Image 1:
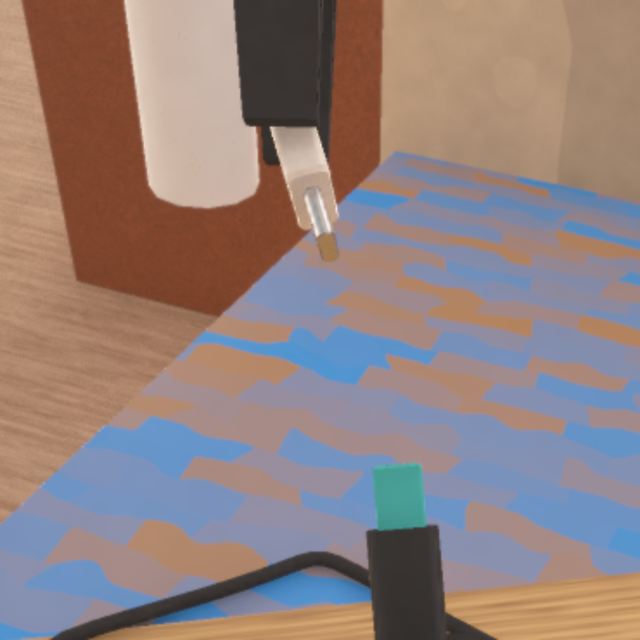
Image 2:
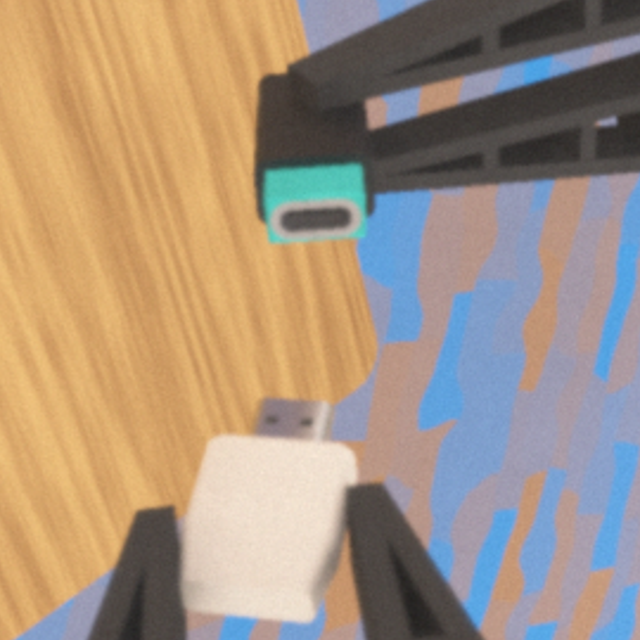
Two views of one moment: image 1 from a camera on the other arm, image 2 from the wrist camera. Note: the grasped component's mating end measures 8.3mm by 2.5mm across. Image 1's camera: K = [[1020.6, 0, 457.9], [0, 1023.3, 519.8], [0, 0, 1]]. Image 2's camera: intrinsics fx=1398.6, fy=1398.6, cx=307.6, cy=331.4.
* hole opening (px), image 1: (396, 466)
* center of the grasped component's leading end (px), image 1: (328, 248)
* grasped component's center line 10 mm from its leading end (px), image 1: (308, 182)
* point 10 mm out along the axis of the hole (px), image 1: (390, 389)
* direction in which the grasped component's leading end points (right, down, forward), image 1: [0.30, 0.94, -0.18]
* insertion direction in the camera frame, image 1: [0.08, 1.00, 0.01]
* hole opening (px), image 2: (315, 219)
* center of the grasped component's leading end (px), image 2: (296, 405)
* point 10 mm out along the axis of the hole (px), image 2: (317, 259)
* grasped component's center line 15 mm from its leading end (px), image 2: (267, 518)
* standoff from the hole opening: 29.5 mm
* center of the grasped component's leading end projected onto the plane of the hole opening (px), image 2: (295, 269)
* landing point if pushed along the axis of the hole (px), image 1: (347, 471)
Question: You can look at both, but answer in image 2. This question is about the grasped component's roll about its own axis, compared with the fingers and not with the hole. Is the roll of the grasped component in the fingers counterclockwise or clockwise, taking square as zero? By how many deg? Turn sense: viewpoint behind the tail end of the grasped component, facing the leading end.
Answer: 2.5 deg counterclockwise
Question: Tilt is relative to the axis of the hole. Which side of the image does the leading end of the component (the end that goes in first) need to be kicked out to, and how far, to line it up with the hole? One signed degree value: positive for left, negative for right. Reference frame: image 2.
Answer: 11.1°
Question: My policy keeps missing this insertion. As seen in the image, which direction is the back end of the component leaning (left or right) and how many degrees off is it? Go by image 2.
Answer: Left, 11.1 degrees
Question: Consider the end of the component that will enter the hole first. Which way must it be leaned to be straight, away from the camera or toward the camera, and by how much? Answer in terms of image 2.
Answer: Away from the camera, 12.7°
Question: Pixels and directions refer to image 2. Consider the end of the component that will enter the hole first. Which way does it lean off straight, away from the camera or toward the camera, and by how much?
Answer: Toward the camera, 12.7°
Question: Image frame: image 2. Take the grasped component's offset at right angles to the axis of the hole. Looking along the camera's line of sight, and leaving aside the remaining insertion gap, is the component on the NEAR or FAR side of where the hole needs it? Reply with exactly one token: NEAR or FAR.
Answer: FAR
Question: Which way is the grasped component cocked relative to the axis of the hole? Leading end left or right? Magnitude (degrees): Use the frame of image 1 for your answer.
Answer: 11.6 deg right
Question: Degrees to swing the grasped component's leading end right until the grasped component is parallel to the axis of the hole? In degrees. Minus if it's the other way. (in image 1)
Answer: -11.6
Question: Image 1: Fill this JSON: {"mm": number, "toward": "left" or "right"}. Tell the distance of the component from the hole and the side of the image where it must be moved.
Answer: {"mm": 6.5, "toward": "right"}
